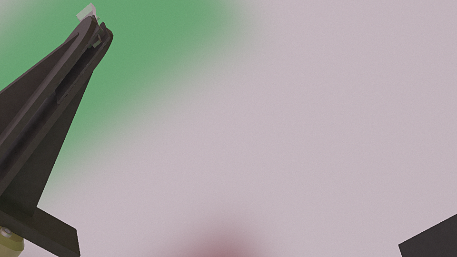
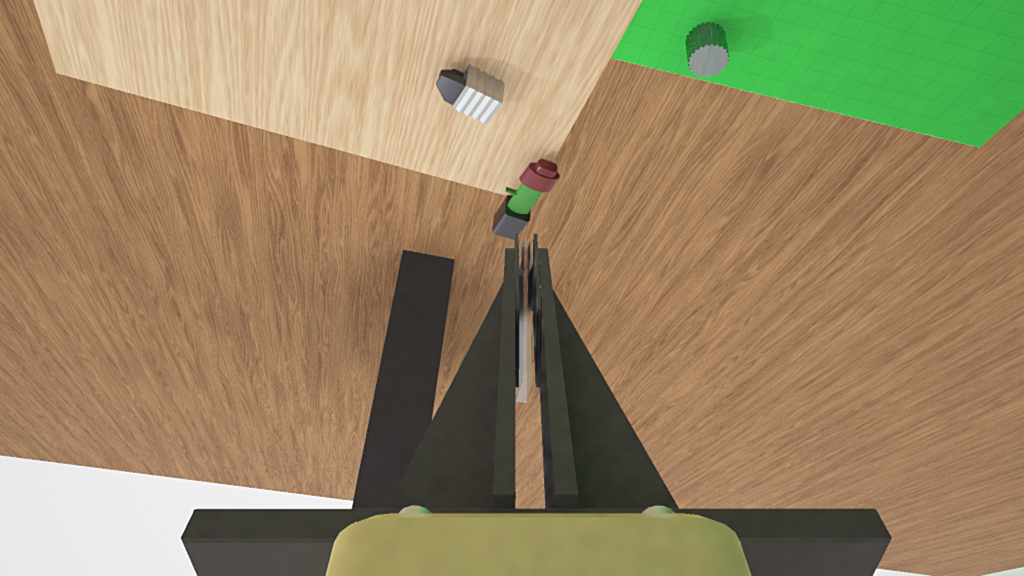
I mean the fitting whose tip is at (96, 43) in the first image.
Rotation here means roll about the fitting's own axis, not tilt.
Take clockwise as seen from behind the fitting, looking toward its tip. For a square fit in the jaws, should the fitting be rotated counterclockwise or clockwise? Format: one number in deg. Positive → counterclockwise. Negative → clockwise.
-12
